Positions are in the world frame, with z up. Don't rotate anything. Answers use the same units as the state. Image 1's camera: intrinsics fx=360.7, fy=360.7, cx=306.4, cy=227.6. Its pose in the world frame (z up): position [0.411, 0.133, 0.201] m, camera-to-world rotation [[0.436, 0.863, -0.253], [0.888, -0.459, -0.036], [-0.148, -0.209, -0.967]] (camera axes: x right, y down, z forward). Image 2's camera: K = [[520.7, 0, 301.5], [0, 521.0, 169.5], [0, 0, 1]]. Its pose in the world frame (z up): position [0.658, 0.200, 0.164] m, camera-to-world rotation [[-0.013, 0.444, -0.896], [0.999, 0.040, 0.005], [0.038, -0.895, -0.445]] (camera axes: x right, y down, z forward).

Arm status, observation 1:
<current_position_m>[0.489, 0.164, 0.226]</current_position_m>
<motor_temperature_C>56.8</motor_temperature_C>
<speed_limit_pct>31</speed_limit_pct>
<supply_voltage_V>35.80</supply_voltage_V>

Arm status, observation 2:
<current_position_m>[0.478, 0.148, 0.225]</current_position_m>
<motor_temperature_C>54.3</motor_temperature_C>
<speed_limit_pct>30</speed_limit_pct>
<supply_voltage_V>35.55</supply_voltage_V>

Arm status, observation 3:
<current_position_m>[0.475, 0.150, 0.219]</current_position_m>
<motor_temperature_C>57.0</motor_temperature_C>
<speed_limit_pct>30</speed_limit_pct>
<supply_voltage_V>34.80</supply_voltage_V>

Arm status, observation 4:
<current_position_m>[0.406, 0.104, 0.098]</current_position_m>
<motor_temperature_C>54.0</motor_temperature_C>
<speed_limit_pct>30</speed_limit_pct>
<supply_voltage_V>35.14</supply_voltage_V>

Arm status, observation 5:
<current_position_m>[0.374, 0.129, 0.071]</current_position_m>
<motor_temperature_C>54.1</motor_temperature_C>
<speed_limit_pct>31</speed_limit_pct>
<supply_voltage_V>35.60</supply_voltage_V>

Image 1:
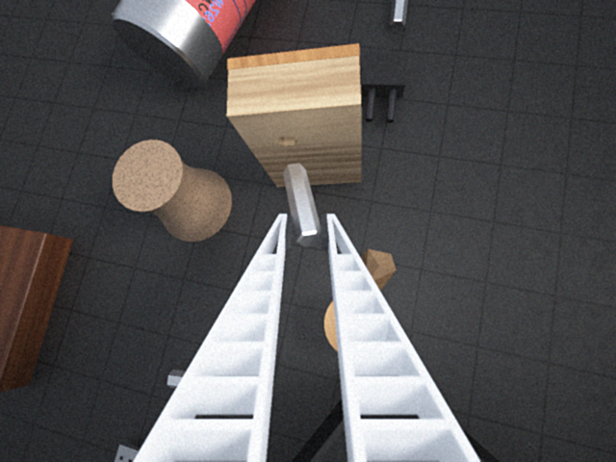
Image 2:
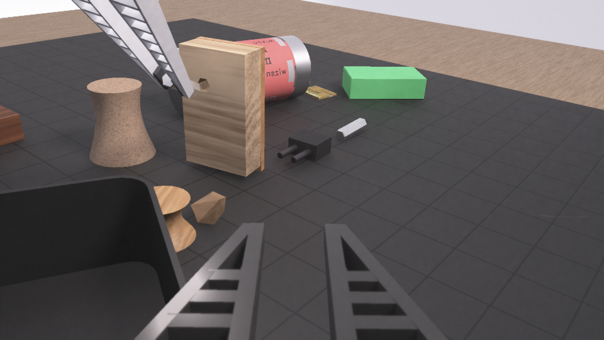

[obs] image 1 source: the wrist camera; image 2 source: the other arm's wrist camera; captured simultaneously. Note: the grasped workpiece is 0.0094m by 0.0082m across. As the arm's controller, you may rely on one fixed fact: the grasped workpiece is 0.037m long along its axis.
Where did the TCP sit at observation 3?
[0.475, 0.150, 0.219]

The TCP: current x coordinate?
0.374

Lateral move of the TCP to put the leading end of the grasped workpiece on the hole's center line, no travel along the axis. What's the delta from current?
[-0.001, -0.003, -0.002]
